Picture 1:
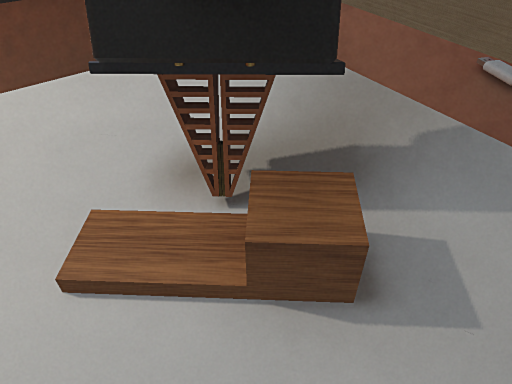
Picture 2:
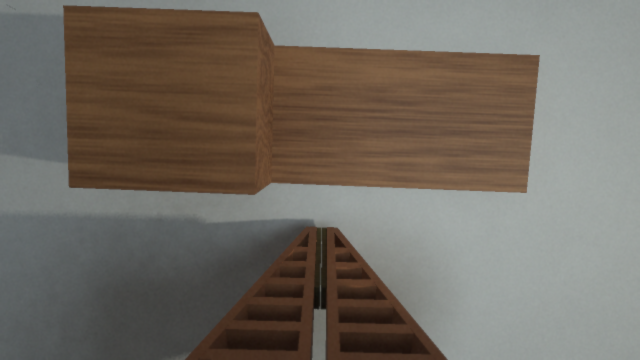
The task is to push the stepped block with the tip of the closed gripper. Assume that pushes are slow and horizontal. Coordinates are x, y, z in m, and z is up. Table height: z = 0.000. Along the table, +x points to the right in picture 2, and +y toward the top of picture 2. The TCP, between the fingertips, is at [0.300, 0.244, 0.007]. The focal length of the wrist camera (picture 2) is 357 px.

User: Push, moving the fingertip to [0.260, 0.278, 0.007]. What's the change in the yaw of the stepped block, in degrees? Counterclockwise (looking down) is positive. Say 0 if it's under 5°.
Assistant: -10

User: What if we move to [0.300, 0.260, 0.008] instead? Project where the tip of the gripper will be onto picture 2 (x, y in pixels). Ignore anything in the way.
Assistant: [321, 194]

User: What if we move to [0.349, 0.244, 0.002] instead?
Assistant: [451, 234]
